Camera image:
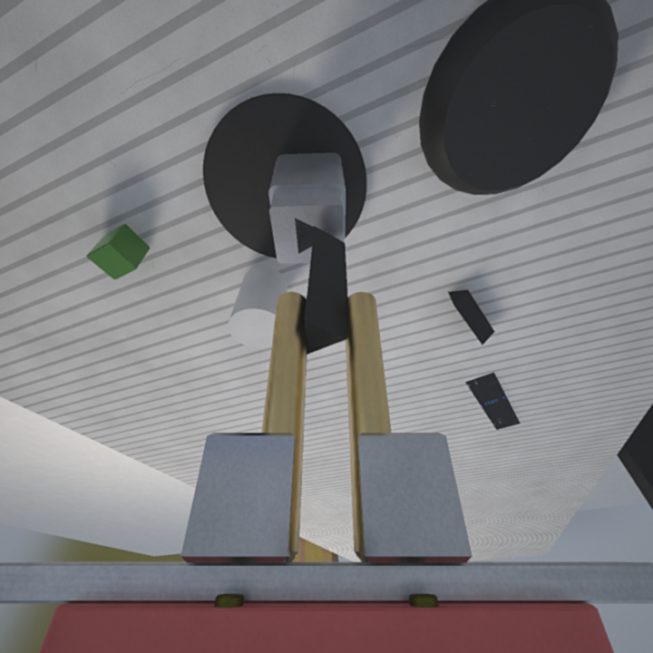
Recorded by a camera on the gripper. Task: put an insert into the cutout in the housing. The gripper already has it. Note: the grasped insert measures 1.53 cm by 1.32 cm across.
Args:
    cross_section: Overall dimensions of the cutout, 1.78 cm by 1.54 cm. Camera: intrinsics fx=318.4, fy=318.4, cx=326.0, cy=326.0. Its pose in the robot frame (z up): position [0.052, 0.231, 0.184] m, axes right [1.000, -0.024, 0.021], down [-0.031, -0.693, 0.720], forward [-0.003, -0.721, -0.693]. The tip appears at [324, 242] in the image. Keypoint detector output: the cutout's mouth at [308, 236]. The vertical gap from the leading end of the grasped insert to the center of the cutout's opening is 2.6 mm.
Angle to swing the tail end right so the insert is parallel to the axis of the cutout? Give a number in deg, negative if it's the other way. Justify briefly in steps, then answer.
Tip at [324, 242]
50 mm back along its center line: [321, 317]
If it were straight, that would be at [327, 324]
The difference has a component of 6.2 px left
At about 3.11 px/mm, that's 6.2 / 3.11 = 2.0 mm
Its tail end leans asin(2.0 / 50) = 2° that way, so its tip points right
Answer: 2
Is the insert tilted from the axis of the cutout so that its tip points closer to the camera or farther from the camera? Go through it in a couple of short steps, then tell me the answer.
If it were straight, the insert would be seen about 31° from end-on
It's seen about 28° from end-on
Its tail end leans 31 - 28 = 3° closer to the camera, so its tip points farther from the camera
Answer: farther
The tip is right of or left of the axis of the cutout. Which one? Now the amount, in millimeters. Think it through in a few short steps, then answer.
Tip at [324, 242], cutout at [308, 236]
Gap along the axis ≈ 2.6 mm
Pushed straight in, it lands at [324, 238]
Its miss has a component of 16.4 px right
Scale that way ≈ 2.29 px/mm
Offset = 16.4 / 2.29 = 7.2 mm
Answer: right, 7.2 mm
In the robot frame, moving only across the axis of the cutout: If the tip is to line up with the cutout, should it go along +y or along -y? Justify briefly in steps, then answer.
Move right ≈ -7.2 mm, along [1.00, -0.05, 0.00]
Move farther from the camera ≈ -1.2 mm, along [-0.05, -1.00, 0.00]
y: -7.2 × -0.05 + -1.2 × -1.0 = 1.6 mm
Answer: +y
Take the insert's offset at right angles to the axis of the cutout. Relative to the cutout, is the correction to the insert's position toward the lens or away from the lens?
Toward the lens
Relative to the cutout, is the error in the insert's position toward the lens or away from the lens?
Away from the lens
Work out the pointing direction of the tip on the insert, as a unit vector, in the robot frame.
[0.04, -0.06, -1.00]
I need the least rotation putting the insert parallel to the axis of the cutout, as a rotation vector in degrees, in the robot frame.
[4, 2, 0]
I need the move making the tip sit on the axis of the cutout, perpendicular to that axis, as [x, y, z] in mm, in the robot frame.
[-7.1, 1.5, 0.0]
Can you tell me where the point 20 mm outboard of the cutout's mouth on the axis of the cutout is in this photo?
[307, 263]
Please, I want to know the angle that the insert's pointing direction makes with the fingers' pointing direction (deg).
12°
